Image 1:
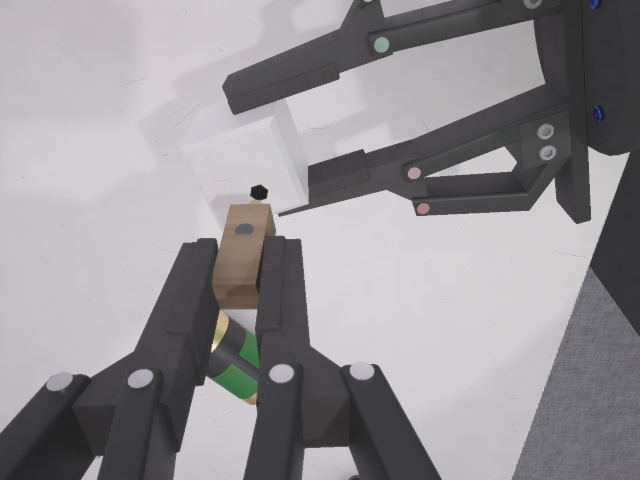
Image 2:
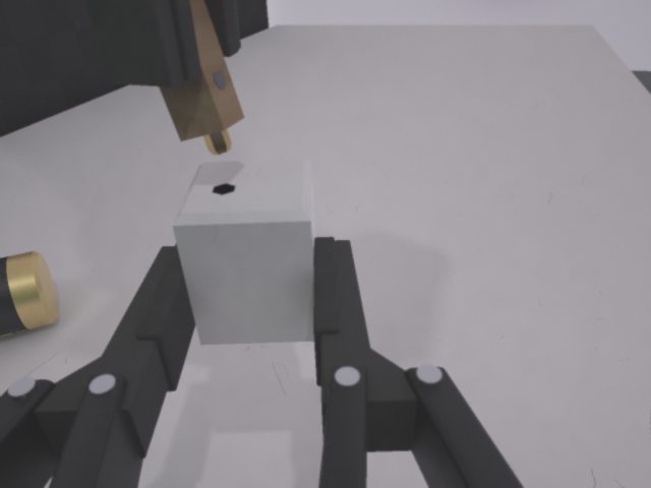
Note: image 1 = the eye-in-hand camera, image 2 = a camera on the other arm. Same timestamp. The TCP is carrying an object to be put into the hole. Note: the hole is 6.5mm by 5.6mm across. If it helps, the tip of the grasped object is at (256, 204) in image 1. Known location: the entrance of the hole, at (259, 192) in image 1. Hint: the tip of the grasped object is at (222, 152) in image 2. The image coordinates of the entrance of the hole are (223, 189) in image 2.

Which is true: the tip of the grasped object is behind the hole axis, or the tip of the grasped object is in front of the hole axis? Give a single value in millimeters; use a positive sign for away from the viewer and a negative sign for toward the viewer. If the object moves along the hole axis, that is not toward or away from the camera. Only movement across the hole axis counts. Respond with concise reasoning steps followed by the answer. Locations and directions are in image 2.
Image 2: tip at (222, 152), hole at (223, 189)
Image 1: tip at (256, 204), hole at (259, 192)
Let g be the gap along the axis, d the offset away from image 2's camera, and s the offset to the right in image 2
s ≈ 1.0 mm
In image 2 it looks 8.7 mm out along the axis: 0.89 g + 0.45 d = 8.7
In image 1 it looks -0.2 mm across the axis (right is positive): -0.73 d - 0.68 s = -0.2
Solving: g = 10.1 mm, d = -0.7 mm
Answer: -0.7
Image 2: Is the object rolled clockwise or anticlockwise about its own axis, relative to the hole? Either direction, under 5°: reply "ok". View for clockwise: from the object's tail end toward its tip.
clockwise
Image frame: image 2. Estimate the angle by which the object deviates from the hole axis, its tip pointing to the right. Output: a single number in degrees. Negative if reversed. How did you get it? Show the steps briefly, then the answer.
Tip at (222, 152)
10 mm back along its center line: (206, 111)
If it were straight, that would be at (215, 111)
The difference has a component of 8.8 px to the left
At about 4.4 px/mm, that's 8.8 / 4.4 = 2.0 mm
Its tail end leans asin(2.0 / 10) = 12° that way, so its tip points to the right
Answer: +12
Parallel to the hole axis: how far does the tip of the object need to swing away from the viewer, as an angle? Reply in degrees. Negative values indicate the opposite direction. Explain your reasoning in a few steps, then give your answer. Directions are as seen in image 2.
If it were straight, the object would be seen about 67° from end-on
It's seen about 81° from end-on
Its tail end leans 81 - 67 = 14° away from the viewer, so its tip points toward the viewer
Answer: +14
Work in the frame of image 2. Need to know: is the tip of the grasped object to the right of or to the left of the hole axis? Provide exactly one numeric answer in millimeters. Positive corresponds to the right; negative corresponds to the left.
+1.0
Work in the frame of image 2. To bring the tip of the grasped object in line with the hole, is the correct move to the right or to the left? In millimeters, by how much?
1.0 mm left
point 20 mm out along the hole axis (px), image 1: (254, 223)
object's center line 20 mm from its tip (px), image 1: (246, 254)
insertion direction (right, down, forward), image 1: [-0.02, -0.54, 0.84]
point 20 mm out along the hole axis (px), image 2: (211, 111)
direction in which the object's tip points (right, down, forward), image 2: [0.28, 0.88, 0.39]
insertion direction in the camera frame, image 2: [0.04, 0.82, 0.56]
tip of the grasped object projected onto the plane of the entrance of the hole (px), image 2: (228, 189)
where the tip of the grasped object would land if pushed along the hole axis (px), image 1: (258, 189)
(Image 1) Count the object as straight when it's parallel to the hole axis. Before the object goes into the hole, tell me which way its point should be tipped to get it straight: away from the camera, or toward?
Away
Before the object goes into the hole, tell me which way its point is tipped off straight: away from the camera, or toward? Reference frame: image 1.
Toward
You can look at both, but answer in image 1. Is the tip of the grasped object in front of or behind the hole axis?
in front
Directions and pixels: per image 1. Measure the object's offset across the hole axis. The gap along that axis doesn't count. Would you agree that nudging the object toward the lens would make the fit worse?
Yes
